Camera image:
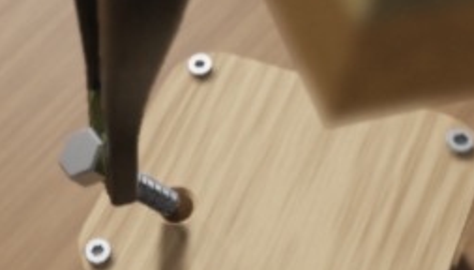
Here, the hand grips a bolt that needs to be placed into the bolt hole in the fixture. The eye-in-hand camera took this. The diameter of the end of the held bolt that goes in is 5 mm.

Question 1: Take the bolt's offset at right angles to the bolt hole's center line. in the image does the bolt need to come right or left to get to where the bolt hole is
right
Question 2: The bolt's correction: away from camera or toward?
Away from the camera.
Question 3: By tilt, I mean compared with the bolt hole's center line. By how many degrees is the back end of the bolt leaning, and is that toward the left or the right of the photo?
26°, toward the left.
